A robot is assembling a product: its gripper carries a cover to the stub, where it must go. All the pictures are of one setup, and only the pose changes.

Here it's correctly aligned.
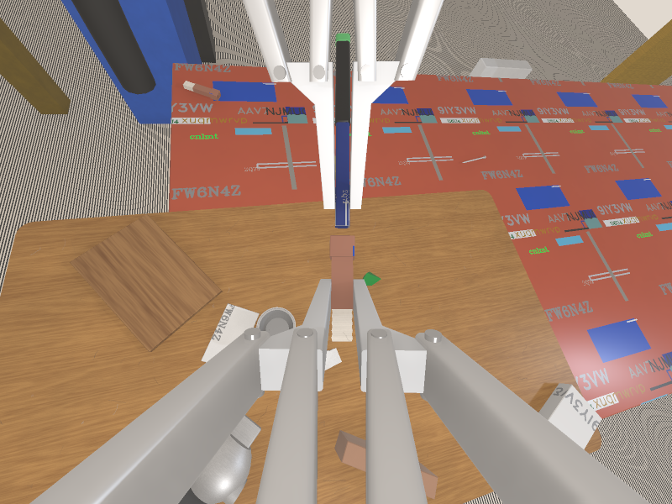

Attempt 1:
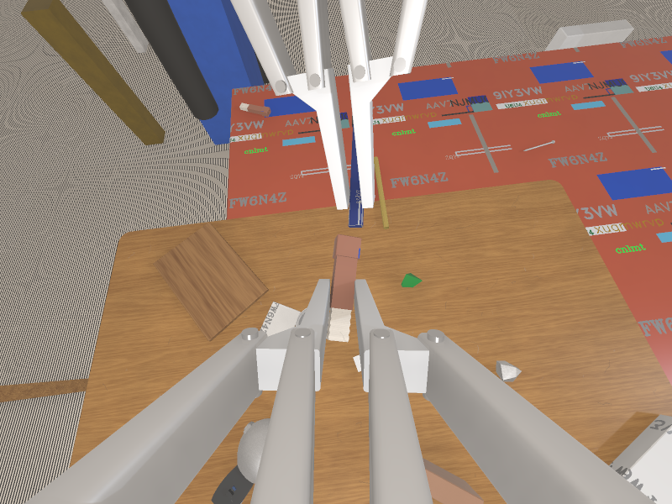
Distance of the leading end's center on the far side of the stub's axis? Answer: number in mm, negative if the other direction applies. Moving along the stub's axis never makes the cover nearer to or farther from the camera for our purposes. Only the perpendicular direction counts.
-1.7
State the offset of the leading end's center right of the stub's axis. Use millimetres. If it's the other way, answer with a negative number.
-3.9
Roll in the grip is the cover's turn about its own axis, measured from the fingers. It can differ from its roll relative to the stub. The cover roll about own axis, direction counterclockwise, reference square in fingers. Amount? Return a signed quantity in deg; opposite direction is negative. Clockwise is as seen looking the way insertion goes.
-12
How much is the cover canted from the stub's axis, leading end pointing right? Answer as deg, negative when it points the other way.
3
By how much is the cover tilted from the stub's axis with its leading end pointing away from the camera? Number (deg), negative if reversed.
0
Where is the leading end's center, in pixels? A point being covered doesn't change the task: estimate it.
[347, 238]

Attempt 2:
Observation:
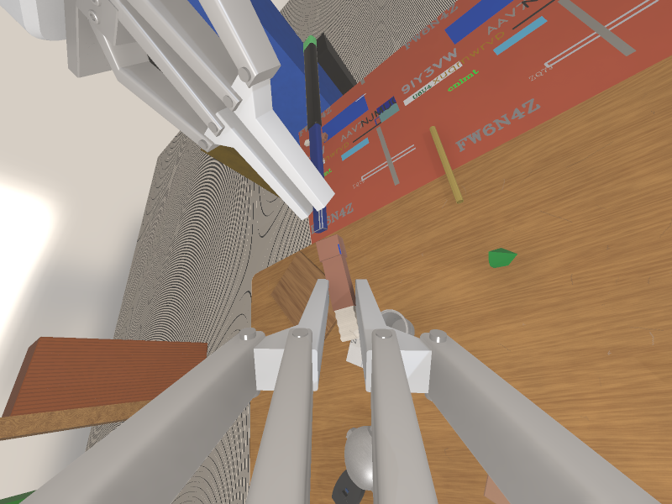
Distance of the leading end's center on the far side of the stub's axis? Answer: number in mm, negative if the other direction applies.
3.9
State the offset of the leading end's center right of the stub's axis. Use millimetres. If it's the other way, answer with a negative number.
4.1
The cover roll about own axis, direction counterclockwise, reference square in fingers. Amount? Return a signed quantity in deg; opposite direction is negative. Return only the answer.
21
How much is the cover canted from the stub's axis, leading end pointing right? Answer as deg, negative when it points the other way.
-9
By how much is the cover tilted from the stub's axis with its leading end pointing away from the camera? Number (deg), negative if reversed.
3
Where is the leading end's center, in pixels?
[329, 239]

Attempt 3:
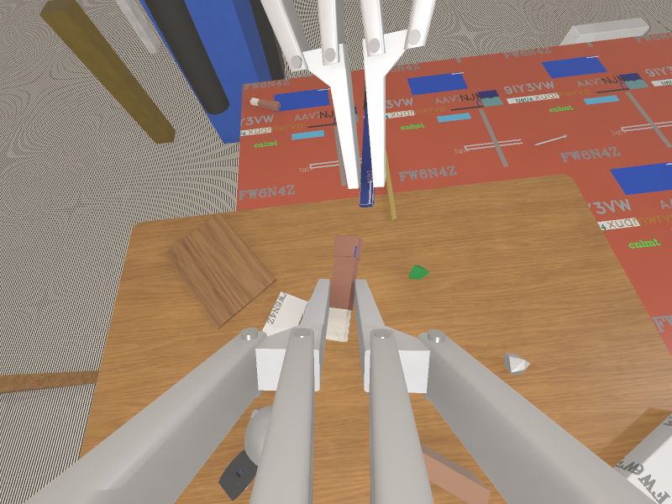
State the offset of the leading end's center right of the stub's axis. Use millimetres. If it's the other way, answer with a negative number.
-8.1
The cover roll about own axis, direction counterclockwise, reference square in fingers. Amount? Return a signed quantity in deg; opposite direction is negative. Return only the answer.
20
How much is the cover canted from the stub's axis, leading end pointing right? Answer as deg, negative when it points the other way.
4
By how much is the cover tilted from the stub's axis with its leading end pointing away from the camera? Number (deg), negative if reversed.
1
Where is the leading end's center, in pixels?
[349, 238]
